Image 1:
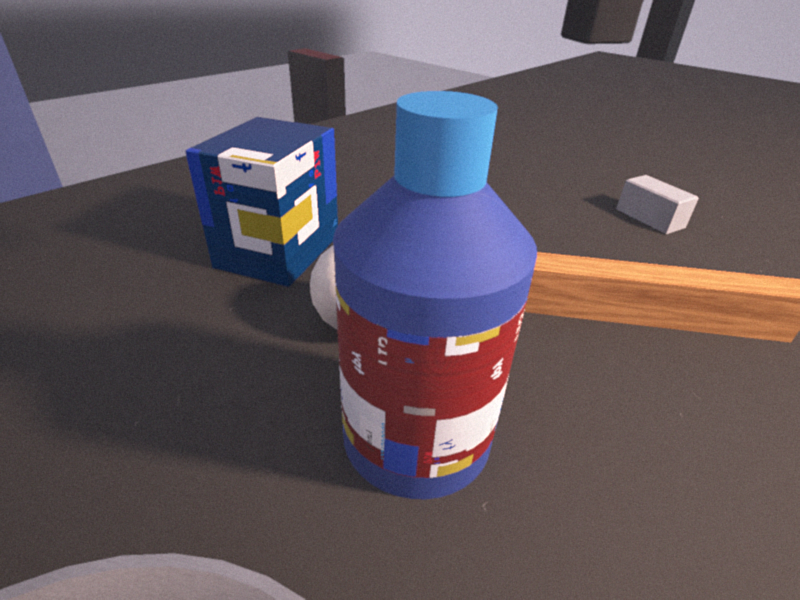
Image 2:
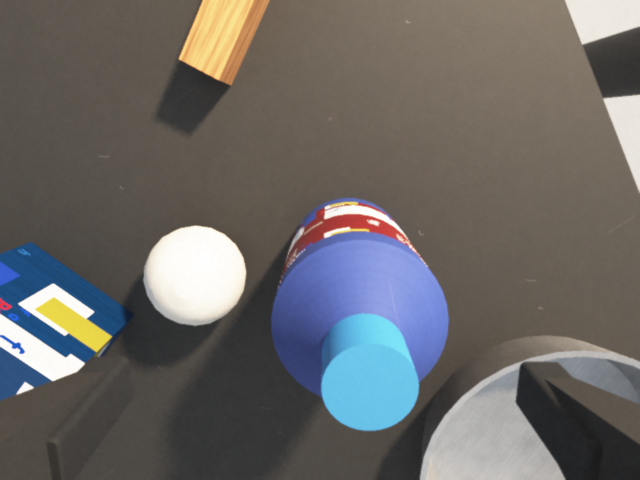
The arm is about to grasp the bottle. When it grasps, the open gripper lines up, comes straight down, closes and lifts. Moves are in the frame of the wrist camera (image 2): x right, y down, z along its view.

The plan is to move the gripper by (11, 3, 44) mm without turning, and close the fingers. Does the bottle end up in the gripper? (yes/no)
yes

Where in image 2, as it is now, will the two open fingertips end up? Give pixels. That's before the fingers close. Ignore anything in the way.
(217, 349) and (493, 352)

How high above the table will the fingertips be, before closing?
122 mm
